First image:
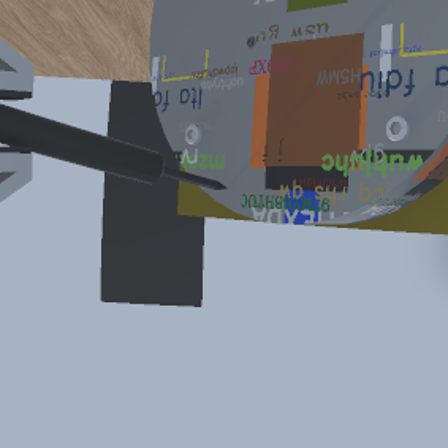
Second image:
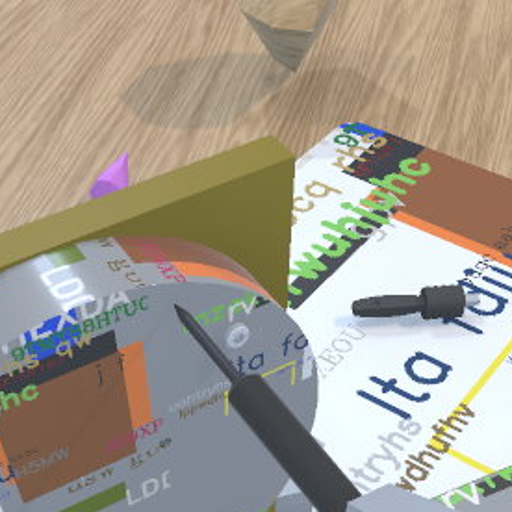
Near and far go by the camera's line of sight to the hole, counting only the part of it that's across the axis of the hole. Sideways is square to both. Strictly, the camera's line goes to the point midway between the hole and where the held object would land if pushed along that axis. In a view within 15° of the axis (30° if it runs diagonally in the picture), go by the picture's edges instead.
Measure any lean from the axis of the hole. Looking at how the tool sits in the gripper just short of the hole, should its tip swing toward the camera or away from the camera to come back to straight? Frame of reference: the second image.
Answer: Its tip should swing 10° away from the camera.

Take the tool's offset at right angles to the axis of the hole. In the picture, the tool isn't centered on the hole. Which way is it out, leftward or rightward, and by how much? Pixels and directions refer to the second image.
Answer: Rightward, 16 mm

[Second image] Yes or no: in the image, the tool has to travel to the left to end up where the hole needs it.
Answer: Yes

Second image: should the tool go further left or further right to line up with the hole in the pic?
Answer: further left

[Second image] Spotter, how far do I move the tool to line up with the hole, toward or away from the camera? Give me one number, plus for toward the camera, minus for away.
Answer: -27 mm
